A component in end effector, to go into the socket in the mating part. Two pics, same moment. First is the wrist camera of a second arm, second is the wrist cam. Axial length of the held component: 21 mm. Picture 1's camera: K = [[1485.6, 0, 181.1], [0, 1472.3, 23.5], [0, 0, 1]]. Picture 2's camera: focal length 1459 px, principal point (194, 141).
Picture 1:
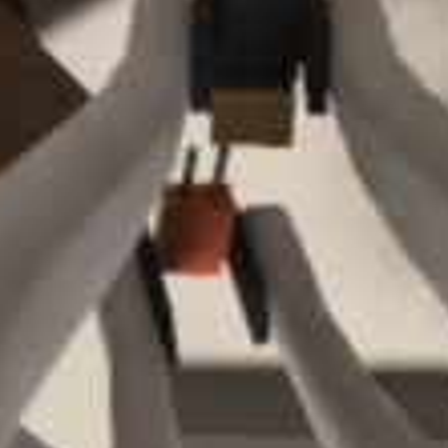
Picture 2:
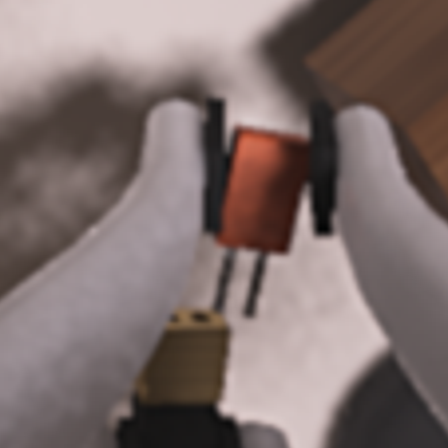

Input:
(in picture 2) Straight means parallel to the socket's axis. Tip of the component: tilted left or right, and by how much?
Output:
Left by 6°
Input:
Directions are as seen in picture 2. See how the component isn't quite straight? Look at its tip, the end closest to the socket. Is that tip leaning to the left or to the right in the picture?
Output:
Left
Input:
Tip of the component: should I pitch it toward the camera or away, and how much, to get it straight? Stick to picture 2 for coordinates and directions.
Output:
Away, 4°
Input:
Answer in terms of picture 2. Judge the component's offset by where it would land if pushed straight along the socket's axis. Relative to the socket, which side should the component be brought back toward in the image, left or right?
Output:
Left
